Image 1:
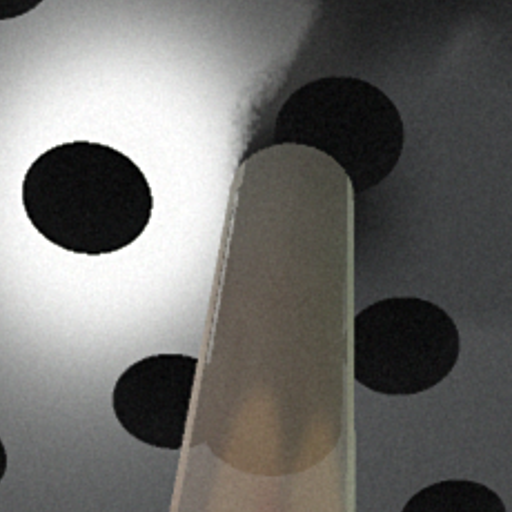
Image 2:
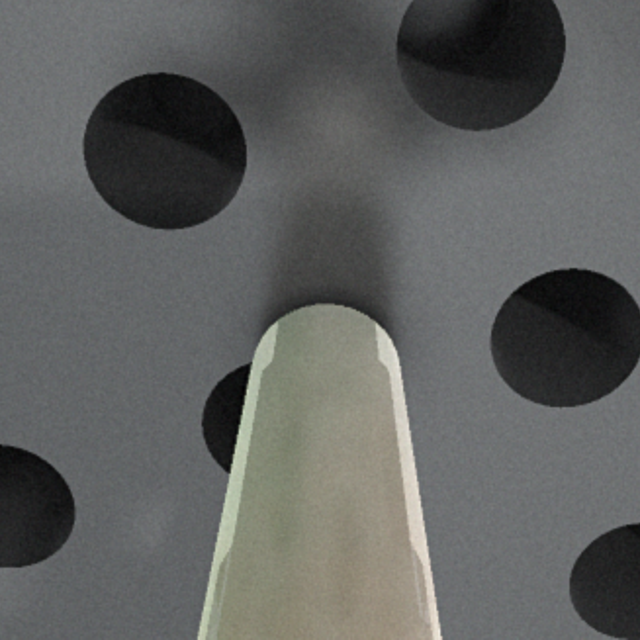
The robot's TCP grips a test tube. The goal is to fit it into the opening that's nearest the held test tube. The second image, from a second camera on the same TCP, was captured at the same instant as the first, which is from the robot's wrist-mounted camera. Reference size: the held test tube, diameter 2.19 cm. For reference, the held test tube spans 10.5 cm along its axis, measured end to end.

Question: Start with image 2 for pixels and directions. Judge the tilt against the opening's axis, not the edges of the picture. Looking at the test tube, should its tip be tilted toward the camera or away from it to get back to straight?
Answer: toward
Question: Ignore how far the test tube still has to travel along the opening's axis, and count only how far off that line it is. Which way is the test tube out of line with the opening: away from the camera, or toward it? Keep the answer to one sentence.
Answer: It is out of line toward the camera.
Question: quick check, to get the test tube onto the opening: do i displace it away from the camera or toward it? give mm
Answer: away from the camera, 11.4 mm
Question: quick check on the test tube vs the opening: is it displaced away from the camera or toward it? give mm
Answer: toward the camera, 11.4 mm
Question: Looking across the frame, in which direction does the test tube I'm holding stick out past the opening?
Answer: To the right.
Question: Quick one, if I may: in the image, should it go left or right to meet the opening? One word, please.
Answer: left
